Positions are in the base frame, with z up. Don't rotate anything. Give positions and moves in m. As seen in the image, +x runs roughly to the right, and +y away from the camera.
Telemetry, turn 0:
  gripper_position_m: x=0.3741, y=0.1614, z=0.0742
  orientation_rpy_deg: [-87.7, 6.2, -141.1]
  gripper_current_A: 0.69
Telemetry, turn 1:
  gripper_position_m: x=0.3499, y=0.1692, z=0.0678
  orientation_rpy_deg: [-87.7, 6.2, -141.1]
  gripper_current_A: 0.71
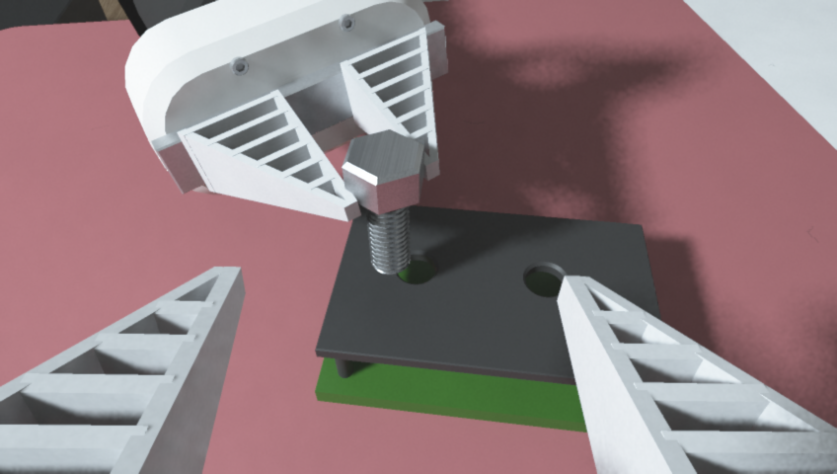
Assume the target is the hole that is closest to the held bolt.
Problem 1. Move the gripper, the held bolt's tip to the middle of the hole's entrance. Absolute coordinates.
x=0.3568, y=0.1755, z=0.0581
